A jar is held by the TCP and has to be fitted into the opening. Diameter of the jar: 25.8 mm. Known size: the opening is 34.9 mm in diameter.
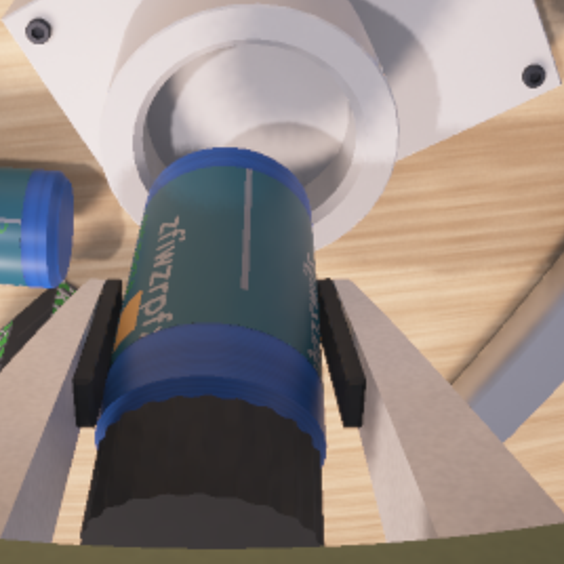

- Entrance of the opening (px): (250, 148)
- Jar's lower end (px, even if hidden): (228, 211)
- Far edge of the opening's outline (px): (253, 235)
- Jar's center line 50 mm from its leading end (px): (208, 473)
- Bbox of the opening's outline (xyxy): [142, 48, 357, 235]
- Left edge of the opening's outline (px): (142, 153)
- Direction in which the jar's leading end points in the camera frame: [0.06, -0.48, 0.88]
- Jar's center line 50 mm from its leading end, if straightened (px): (232, 472)
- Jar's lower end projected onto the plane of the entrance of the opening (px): (227, 185)

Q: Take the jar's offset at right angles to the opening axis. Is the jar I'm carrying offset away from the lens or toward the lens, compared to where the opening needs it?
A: It's offset away from the lens.

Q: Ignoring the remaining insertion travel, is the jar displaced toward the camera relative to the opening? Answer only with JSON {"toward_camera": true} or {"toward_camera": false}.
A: {"toward_camera": false}

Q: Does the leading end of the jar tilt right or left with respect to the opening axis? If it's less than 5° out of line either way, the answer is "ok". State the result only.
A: ok

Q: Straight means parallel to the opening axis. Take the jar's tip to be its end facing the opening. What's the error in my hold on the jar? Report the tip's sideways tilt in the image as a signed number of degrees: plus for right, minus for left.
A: 3°

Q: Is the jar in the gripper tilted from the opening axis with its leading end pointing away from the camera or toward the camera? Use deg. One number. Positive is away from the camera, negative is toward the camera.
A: 0
